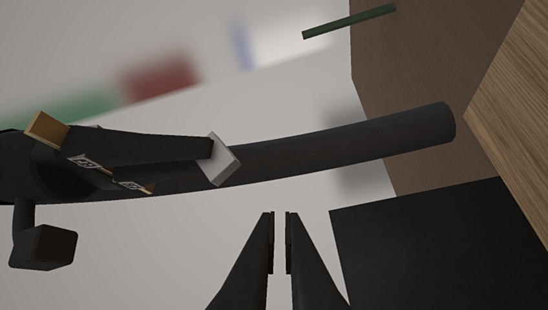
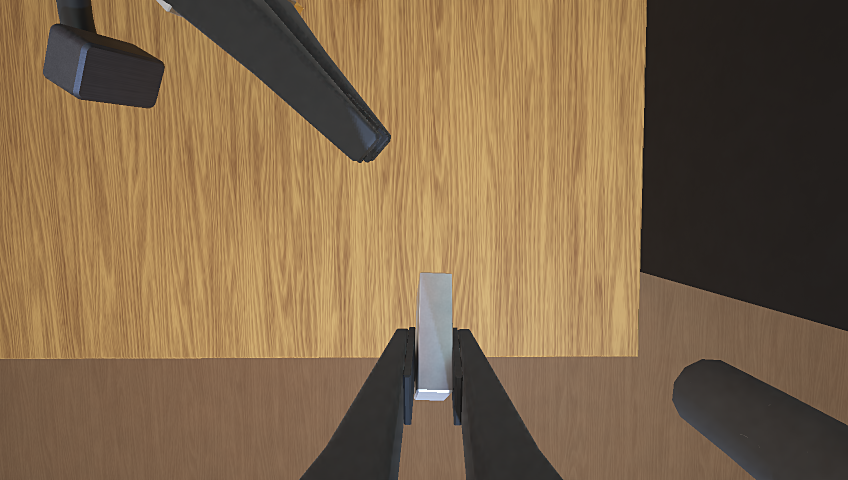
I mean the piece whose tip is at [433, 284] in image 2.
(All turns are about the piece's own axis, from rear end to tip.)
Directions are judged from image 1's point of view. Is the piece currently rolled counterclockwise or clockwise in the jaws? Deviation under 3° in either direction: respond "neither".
counterclockwise
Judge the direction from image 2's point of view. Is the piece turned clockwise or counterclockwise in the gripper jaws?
clockwise
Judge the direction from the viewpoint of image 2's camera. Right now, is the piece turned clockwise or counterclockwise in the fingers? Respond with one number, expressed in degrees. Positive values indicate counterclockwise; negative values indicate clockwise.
-4
